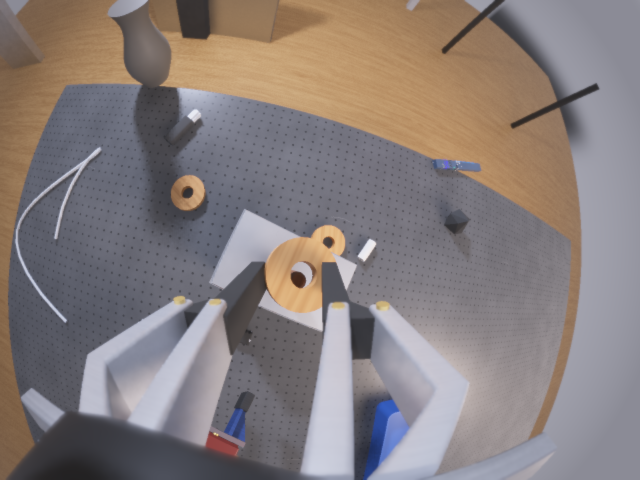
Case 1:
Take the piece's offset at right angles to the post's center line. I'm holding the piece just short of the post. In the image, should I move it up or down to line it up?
down
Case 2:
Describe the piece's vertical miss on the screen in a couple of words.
Too far up
